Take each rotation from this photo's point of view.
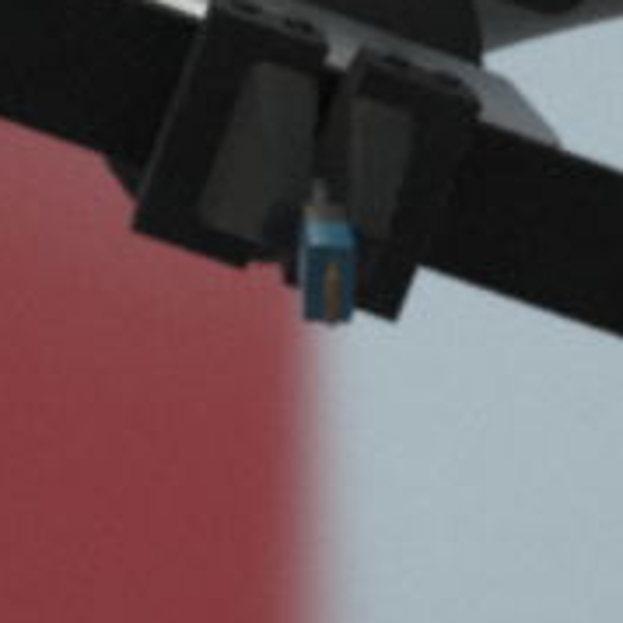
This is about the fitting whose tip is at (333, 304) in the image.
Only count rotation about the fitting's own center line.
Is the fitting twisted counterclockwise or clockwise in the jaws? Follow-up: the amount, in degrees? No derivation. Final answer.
Counterclockwise, 18°
